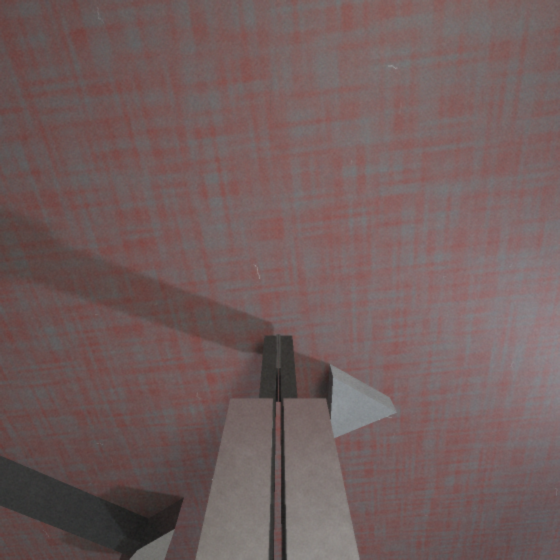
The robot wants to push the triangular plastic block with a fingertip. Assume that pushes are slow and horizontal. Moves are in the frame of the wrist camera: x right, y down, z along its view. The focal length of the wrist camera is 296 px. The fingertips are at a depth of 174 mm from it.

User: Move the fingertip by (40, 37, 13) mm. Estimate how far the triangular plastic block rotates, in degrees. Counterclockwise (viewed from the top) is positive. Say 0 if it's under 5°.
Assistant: 0
